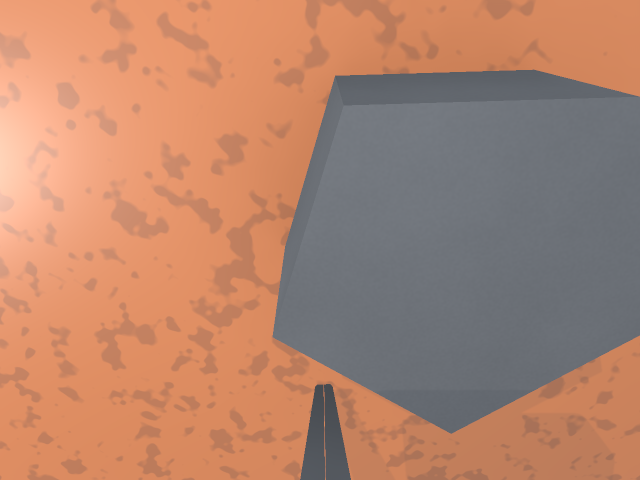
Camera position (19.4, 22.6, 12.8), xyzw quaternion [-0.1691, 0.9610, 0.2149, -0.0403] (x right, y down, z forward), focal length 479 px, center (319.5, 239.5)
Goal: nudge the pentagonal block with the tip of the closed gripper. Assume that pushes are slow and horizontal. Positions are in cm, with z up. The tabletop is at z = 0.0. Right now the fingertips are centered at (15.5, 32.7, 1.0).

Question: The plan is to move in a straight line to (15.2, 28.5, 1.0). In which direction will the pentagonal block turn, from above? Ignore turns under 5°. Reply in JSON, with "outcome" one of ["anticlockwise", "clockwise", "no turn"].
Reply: {"outcome": "no turn"}
